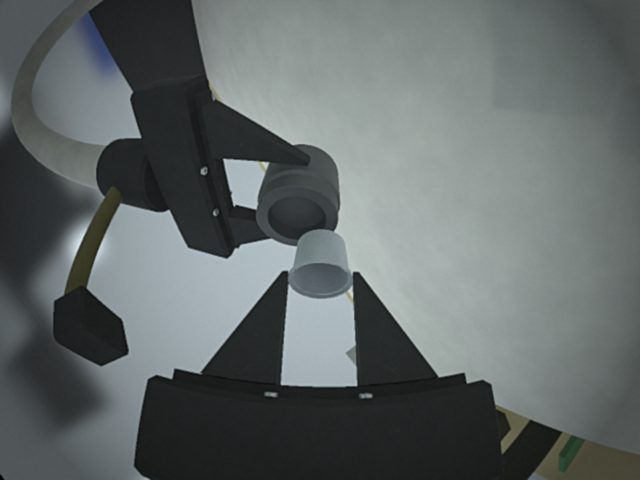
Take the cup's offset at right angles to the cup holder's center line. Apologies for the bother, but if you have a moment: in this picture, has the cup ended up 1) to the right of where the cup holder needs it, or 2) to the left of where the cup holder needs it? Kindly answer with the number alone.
1
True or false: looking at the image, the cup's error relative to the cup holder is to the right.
True
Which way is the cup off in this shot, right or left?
It's off to the right.
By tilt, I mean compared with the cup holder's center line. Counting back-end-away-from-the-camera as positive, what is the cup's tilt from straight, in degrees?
-2 degrees
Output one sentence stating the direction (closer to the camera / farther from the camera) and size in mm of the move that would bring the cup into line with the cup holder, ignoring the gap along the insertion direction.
Move it 14.5 mm closer to the camera.
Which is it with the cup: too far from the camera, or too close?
Too far from the camera, 14.5 mm.
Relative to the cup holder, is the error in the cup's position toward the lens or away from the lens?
Away from the lens
